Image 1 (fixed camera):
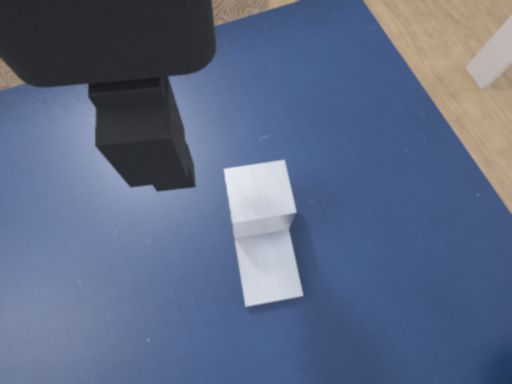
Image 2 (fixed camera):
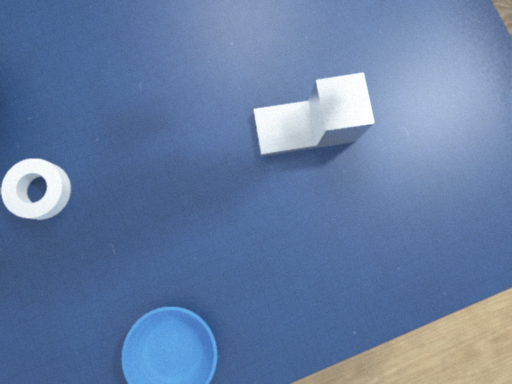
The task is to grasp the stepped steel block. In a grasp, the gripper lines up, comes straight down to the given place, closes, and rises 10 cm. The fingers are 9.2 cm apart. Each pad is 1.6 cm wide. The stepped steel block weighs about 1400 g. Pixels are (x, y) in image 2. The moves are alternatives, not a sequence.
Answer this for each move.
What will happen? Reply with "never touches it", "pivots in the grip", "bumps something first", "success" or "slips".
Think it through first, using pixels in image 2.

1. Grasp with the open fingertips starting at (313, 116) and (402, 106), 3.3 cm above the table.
Way in: clear.
The fingers overlap it by 3.0 cm from their tips.
Width at the pads: 4.5 cm
Once gripped, the pads press on it head-on.
Weight: about 1400 g
Center of mass: (327, 116), 1.1 cm horizontally from the middle of where it's gripped
The pads can hold that.
Answer: success

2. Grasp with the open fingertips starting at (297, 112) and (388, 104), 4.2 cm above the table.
Way in: clear.
The fingers overlap it by 2.1 cm from their tips.
Width at the pads: 4.7 cm
Once gripped, the pads press on it head-on.
Weight: about 1400 g
Center of mass: (327, 116), 1.0 cm horizontally from the middle of where it's gripped
The pads can hold that.
Answer: success

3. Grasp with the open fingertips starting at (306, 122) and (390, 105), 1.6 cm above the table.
Way in: clear.
The fingers overlap it by 4.7 cm from their tips.
Width at the pads: 4.5 cm
Once gripped, the pads press on it head-on.
Weight: about 1400 g
Center of mass: (327, 116), 1.0 cm horizontally from the middle of where it's gripped
The pads can hold that.
Answer: success

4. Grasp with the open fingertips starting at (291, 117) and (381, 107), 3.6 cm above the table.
Way in: clear.
The fingers overlap it by 2.7 cm from their tips.
Width at the pads: 4.6 cm
Once gripped, the pads press on it head-on.
Weight: about 1400 g
Center of mass: (327, 116), 1.0 cm horizontally from the middle of where it's gripped
The pads can hold that.
Answer: success

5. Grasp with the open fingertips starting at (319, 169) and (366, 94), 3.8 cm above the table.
Way in: clear.
The fingers overlap it by 2.5 cm from their tips.
They meet a corner or a slope.
That's too steep for friction to hold.
Answer: slips

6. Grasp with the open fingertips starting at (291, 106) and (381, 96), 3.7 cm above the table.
Way in: clear.
The fingers overlap it by 2.6 cm from their tips.
Width at the pads: 4.6 cm
Once gripped, the pads press on it head-on.
Weight: about 1400 g
Center of mass: (327, 116), 1.5 cm horizontally from the middle of where it's gripped
The pads can hold that.
Answer: success
